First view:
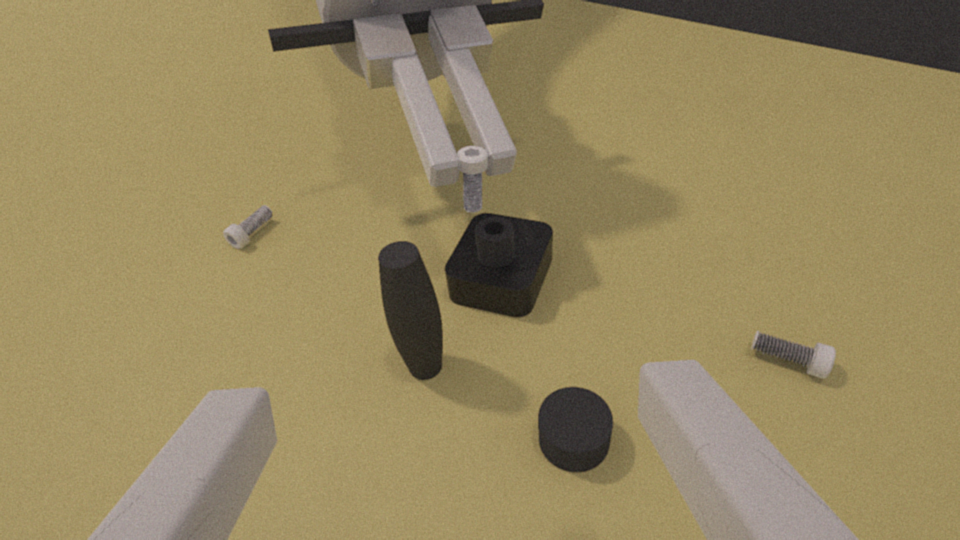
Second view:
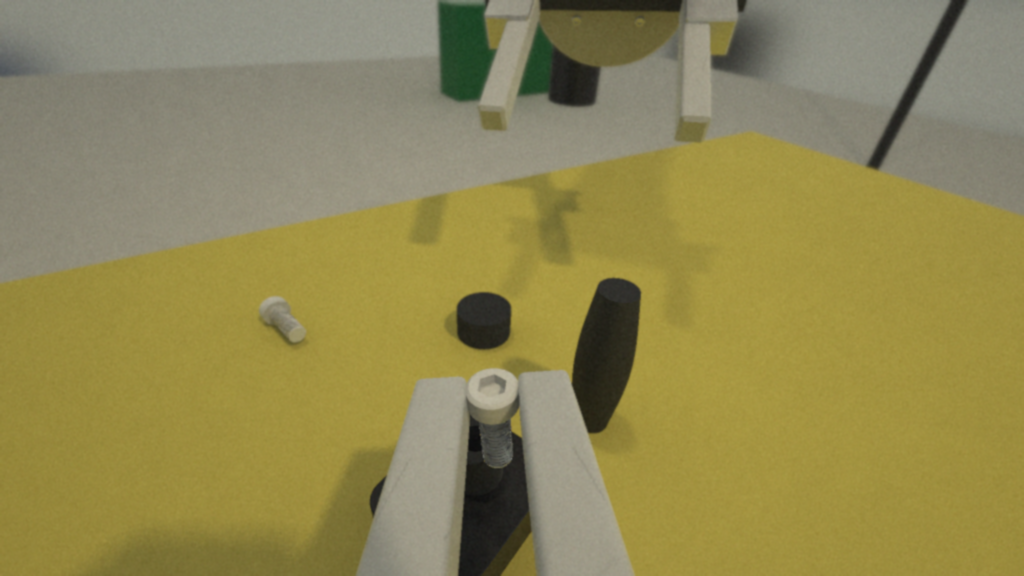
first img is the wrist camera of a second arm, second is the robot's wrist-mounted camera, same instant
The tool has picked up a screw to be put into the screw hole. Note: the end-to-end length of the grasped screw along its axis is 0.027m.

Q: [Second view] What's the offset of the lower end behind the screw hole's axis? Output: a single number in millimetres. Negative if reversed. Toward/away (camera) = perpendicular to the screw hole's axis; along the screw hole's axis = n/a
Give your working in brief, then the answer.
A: The second view: lower end at [497, 455], screw hole at [476, 438]
The first view: lower end at [473, 207], screw hole at [494, 228]
Let g be the gap along the axis, d the offset away from the second view's camera, and s the offset to the right in the second view
s ≈ 6.0 mm
In the second view it looks -4.3 mm out along the axis: 0.6 g + 0.8 d - 0.03 s = -4.3
In the first view it looks 9.5 mm out along the axis: 0.77 g - 0.61 d - 0.17 s = 9.5
Solving: g = 6.0 mm, d = -9.7 mm
Answer: -9.7
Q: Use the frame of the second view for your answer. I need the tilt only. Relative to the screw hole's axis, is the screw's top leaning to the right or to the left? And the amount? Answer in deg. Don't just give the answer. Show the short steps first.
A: Lower end at [497, 455]
20 mm back along its center line: [493, 404]
If it were straight, that would be at [500, 404]
The difference has a component of 6.9 px to the left
At about 4.22 px/mm, that's 6.9 / 4.22 = 1.6 mm
Its top leans asin(1.6 / 20) = 5° that way, so its lower end points to the right
Answer: 5 degrees left
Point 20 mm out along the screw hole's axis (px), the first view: [491, 189]
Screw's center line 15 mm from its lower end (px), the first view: [472, 177]
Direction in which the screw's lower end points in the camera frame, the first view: [0.00, 0.74, 0.67]
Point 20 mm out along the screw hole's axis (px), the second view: [476, 390]
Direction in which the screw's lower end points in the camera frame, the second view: [0.03, 0.81, 0.58]
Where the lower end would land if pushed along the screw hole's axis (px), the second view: [497, 468]
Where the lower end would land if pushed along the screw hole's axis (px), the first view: [474, 218]
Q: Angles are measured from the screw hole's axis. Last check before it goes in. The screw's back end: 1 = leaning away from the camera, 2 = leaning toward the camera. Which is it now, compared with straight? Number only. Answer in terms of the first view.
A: 1
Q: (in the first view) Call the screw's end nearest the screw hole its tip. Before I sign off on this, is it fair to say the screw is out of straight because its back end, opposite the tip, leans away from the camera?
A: Yes
